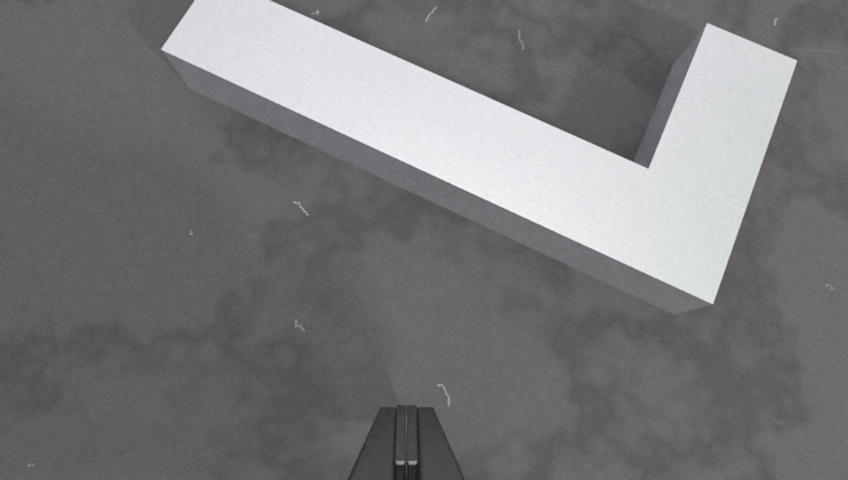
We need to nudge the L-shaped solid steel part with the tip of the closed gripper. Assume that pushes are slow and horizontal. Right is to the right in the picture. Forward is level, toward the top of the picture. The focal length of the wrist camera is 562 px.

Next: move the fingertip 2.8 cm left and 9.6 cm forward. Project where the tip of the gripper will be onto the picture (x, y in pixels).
(313, 76)

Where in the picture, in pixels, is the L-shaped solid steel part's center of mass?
(506, 141)

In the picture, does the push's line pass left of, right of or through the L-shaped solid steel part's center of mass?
Left of it

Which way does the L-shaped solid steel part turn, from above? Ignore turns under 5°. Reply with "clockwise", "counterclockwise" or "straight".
clockwise
